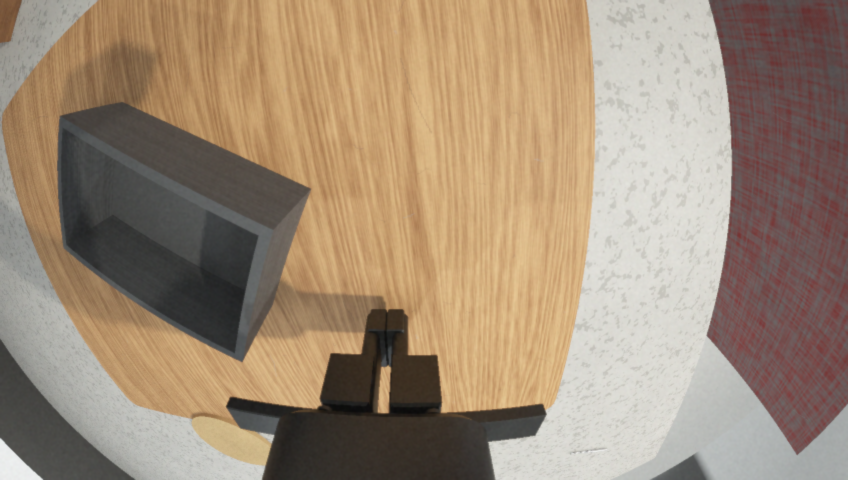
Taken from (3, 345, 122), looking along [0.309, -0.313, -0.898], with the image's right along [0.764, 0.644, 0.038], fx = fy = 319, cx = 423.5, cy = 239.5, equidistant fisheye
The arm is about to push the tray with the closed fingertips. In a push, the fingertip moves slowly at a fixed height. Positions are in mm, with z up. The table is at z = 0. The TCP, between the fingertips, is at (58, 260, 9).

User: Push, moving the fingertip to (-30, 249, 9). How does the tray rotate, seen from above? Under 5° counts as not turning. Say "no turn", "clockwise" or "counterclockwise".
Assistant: no turn
